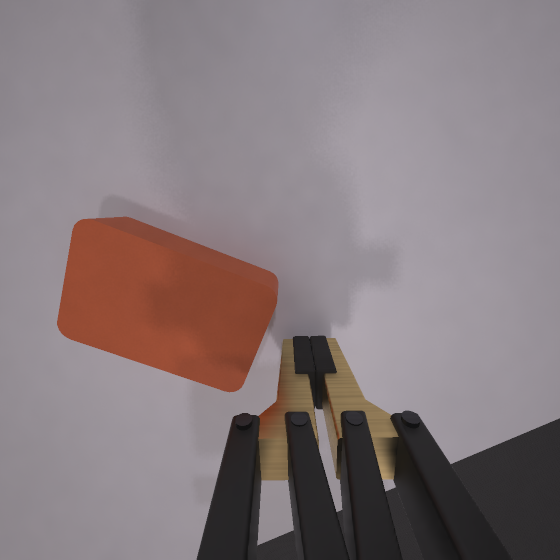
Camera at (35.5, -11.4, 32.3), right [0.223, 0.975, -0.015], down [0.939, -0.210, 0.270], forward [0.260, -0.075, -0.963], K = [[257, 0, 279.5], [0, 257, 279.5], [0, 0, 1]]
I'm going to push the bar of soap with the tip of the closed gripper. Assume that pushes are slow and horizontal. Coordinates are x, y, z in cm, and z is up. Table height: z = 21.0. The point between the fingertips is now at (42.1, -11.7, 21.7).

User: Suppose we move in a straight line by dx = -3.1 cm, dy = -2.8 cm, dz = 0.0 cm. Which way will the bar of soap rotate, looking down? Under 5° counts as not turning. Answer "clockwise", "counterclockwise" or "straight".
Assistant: counterclockwise

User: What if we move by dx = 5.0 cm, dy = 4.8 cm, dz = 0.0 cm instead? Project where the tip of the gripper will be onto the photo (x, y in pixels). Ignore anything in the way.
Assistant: (421, 421)

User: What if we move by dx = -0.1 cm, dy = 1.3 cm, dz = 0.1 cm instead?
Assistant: (336, 346)
